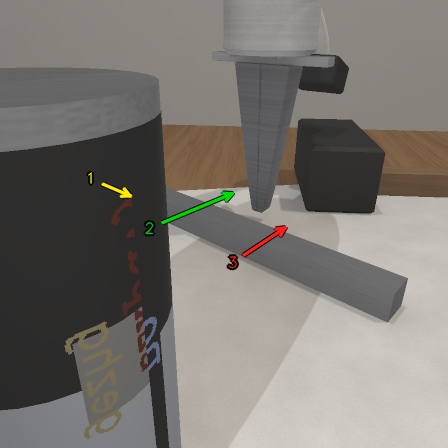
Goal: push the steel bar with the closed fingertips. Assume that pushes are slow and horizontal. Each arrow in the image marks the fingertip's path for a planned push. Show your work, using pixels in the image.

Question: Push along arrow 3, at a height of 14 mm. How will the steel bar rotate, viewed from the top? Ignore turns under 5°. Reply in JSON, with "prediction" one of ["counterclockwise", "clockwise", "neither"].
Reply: Center of mass: (234, 232)
Path: (244, 255) to (284, 227)
Looking along the push, its line passes 29 mm right of the center of mass.
Pushing on the right turns it counterclockwise.
Answer: {"prediction": "counterclockwise"}
